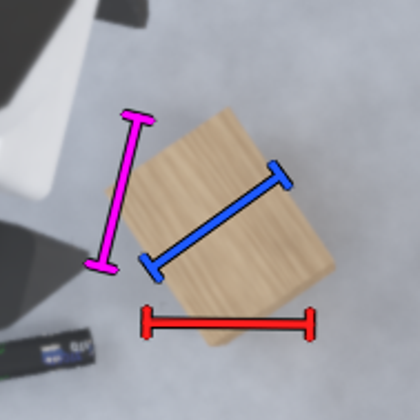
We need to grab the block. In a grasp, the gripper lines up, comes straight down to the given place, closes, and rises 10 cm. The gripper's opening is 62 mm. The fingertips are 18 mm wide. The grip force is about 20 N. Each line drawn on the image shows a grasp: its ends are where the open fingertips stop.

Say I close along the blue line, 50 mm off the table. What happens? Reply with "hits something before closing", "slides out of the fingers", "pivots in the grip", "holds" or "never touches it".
holds
